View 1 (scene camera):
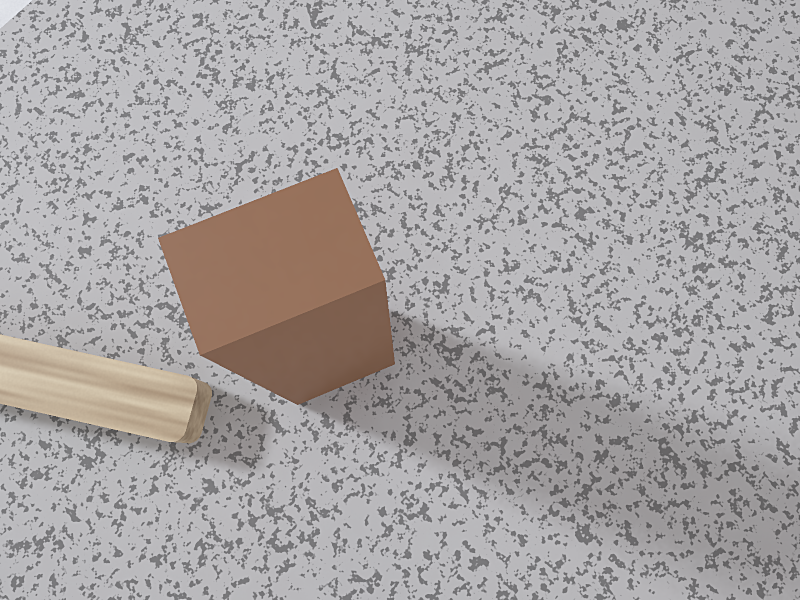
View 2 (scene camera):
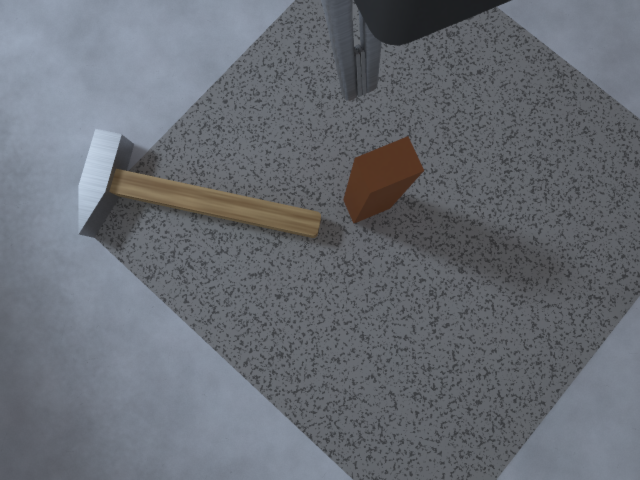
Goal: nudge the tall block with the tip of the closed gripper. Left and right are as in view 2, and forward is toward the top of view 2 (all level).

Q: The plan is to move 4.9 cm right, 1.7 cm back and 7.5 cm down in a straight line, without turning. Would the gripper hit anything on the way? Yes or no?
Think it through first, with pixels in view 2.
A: Path of the gripper's tip: [359, 92] to [423, 172]
Height above the table: 17.9 cm to 10.4 cm
After 7.3 cm, a finger hits the tall block at [409, 158].
Answer: Yes
